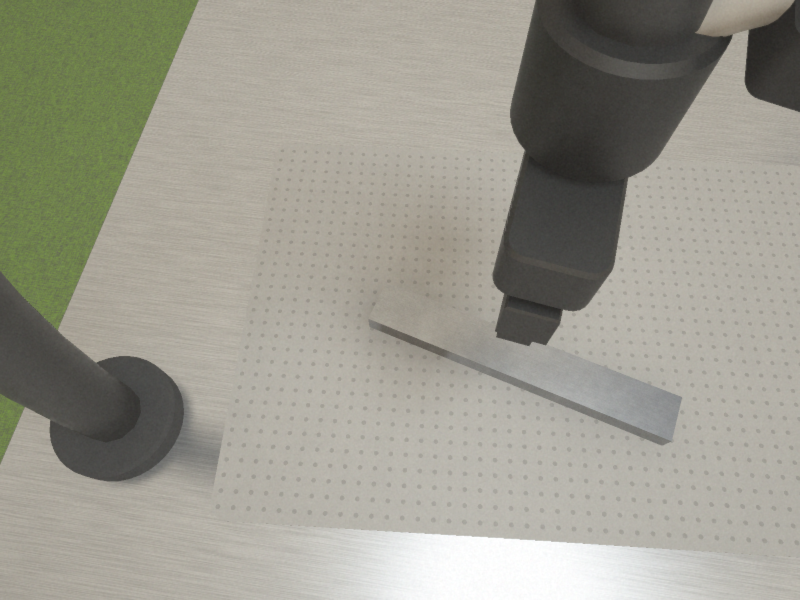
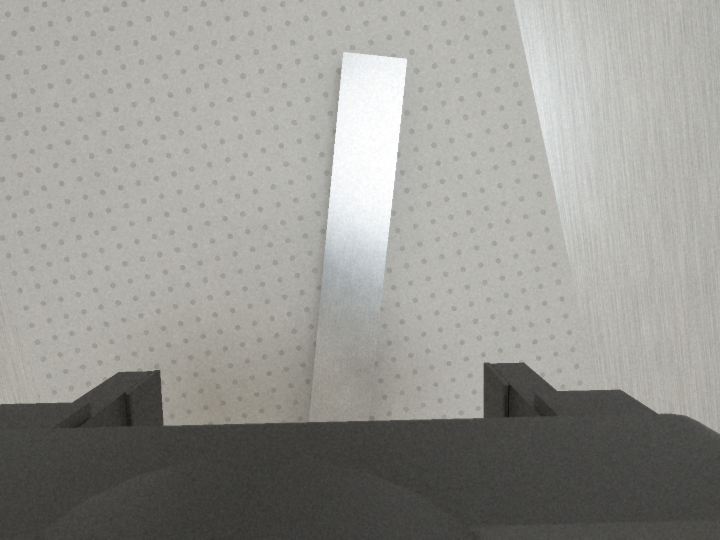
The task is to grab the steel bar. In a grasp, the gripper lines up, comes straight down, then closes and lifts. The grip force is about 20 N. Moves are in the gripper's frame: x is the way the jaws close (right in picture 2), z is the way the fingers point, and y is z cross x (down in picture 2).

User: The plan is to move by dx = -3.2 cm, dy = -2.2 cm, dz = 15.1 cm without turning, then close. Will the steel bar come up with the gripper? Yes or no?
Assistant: No

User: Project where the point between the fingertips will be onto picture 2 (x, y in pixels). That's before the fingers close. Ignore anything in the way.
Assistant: [282, 269]

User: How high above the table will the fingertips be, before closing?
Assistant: 0.7 cm
